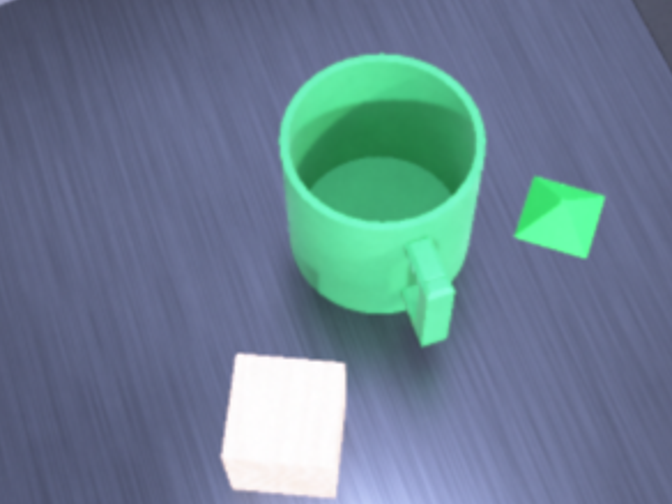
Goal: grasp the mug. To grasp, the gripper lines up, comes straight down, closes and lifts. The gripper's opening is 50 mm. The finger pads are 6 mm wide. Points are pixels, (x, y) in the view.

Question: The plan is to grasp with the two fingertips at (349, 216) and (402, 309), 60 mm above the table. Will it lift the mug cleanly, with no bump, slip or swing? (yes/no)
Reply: yes
